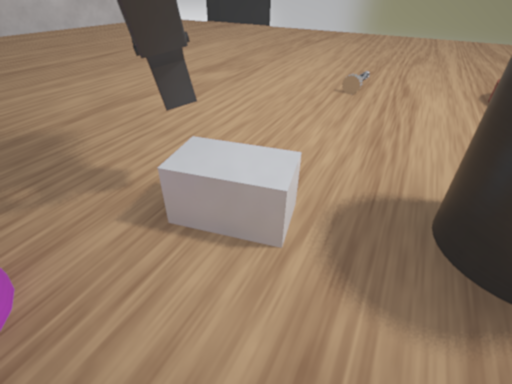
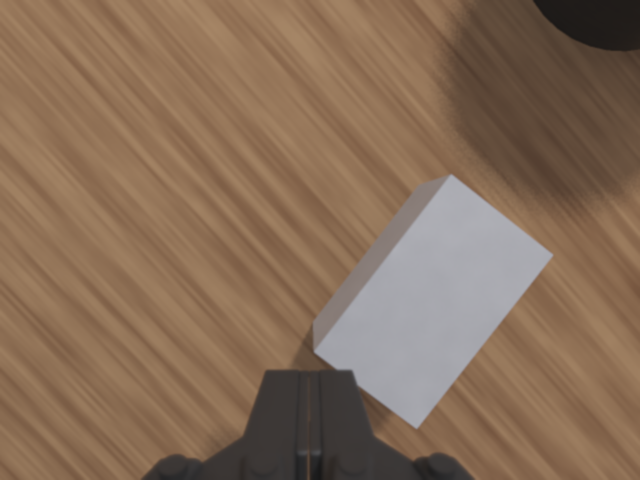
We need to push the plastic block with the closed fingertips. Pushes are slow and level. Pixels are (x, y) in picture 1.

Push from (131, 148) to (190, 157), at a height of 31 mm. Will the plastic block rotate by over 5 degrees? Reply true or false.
false
